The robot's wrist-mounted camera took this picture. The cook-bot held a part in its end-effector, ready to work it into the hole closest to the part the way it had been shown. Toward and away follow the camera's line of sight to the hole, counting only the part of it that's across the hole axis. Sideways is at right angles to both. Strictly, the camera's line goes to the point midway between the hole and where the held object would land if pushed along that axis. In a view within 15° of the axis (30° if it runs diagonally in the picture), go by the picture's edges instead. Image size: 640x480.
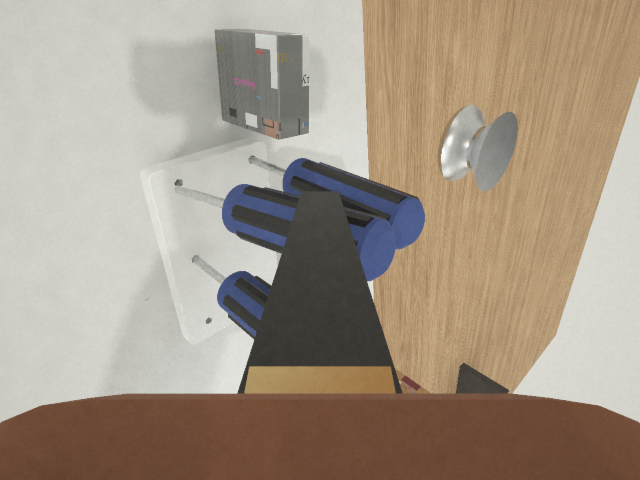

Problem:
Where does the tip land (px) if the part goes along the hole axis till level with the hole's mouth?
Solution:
(171, 185)
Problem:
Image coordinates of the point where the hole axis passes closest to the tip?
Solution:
(185, 187)
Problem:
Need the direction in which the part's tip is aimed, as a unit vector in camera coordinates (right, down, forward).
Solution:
[-0.79, -0.25, 0.56]
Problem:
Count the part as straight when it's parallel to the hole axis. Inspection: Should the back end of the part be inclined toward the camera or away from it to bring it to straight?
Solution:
The back end should be inclined 4° toward the camera.
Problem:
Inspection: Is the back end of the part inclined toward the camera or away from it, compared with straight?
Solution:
The back end is inclined 4° away from the camera.
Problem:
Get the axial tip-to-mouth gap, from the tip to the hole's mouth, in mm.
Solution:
6 mm
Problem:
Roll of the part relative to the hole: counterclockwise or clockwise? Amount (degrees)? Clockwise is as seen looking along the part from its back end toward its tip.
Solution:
Hard to tell from this view: probably between 9 degrees clockwise and 21 degrees counterclockwise. A closer look or another angle would help.
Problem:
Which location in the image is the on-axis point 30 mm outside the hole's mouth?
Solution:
(210, 202)
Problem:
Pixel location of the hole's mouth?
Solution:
(179, 183)
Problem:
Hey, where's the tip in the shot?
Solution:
(177, 189)
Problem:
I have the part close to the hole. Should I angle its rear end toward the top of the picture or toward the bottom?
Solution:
Bottom
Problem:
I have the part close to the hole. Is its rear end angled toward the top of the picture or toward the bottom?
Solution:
Top
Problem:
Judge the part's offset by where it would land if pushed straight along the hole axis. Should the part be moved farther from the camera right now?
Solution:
Yes
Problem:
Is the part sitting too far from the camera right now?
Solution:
No
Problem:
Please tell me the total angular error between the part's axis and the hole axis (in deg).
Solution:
10 degrees
